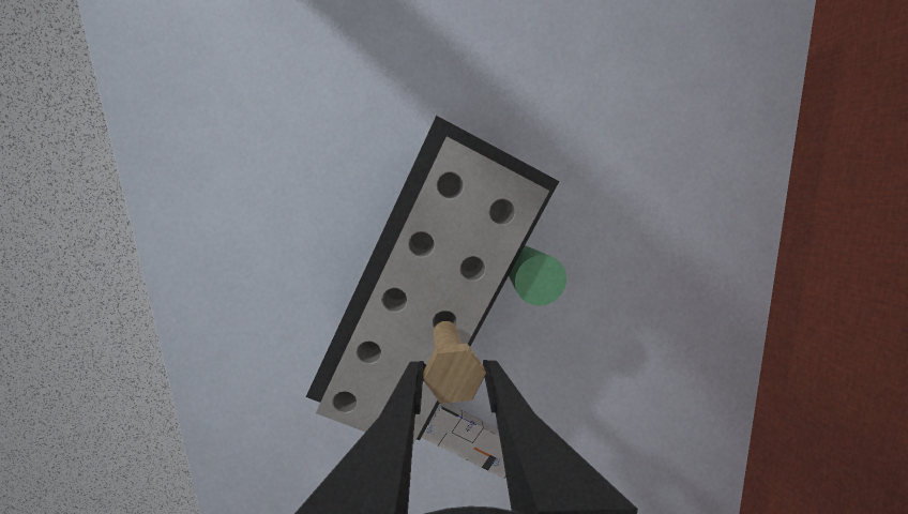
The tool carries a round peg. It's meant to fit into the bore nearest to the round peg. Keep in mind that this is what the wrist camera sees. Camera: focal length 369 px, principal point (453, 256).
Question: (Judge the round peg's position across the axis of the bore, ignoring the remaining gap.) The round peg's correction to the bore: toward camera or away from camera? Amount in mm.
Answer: Toward camera, 3.0 mm.
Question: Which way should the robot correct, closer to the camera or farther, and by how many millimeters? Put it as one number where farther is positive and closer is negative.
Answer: -3.0 mm
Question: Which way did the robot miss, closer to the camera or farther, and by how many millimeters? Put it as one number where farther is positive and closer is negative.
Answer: +3.0 mm
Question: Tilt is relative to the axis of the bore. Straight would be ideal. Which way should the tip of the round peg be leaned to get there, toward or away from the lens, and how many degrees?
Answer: Toward the lens, 3°
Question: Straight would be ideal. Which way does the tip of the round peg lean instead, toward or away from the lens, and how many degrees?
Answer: Away from the lens, 3°
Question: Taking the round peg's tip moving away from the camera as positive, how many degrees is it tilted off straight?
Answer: 3°
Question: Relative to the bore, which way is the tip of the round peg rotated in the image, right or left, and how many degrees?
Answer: Left, 2 degrees
